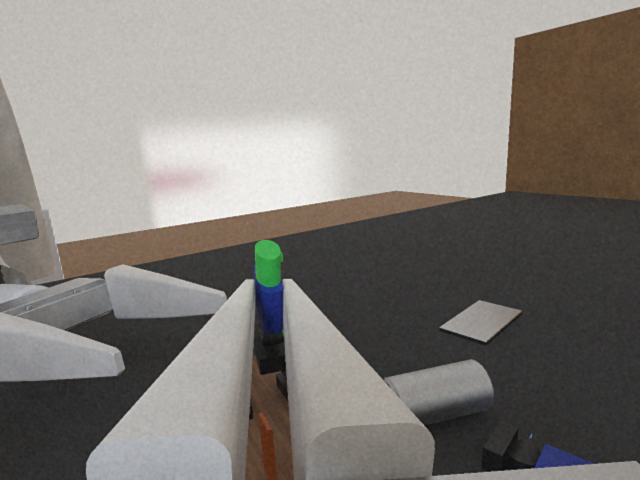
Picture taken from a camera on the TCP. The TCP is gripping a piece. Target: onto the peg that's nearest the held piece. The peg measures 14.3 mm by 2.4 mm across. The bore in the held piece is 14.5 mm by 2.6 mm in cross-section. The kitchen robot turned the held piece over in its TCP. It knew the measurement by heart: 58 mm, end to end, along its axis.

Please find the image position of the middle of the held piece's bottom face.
[269, 354]
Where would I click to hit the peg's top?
[264, 420]
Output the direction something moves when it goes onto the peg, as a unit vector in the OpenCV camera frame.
[0.06, 0.96, 0.26]
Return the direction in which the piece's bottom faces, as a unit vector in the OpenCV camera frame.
[-0.04, 0.89, 0.46]
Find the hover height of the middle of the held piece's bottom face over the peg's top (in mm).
32 mm
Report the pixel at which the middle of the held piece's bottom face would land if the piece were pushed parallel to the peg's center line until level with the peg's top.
[275, 410]
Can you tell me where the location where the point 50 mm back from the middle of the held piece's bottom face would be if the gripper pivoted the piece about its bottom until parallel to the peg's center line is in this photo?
[260, 256]
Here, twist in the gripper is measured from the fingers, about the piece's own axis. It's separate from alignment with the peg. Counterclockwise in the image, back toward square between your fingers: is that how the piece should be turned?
No
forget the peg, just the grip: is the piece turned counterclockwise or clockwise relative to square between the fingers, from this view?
counterclockwise
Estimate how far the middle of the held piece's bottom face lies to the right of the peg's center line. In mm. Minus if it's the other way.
6
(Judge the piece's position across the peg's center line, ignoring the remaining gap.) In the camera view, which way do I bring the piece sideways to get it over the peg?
To the left
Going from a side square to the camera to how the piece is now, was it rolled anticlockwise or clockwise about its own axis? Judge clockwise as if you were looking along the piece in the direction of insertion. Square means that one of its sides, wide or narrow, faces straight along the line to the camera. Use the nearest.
Anticlockwise
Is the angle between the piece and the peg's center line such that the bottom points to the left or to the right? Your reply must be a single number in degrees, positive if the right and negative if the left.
-3
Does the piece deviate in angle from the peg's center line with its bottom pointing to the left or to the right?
Left
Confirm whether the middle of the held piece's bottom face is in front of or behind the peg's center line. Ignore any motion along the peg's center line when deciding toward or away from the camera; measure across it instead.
Behind
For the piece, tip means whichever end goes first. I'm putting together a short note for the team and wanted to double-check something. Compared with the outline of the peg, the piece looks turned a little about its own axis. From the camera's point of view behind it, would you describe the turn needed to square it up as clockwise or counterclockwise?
Counterclockwise
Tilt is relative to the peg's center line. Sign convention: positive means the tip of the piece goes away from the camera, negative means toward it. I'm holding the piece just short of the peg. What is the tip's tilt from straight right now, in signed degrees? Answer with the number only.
13
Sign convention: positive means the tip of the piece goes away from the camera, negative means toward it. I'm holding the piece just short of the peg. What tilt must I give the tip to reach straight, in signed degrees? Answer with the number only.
-13
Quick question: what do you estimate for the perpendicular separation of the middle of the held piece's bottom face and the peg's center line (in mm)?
8 mm
